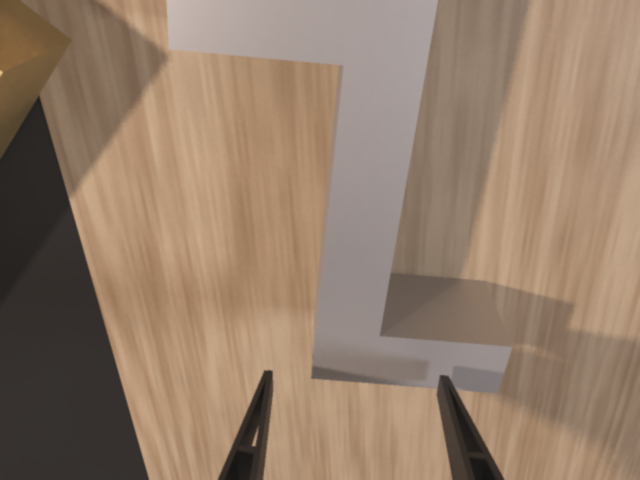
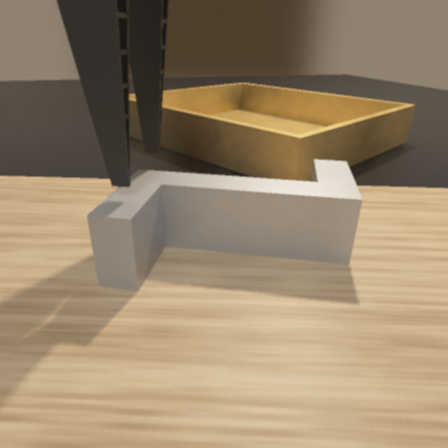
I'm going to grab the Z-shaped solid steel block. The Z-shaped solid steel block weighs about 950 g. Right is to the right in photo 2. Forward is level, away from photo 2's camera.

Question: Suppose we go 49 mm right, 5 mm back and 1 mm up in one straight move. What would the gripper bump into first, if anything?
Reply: Nothing
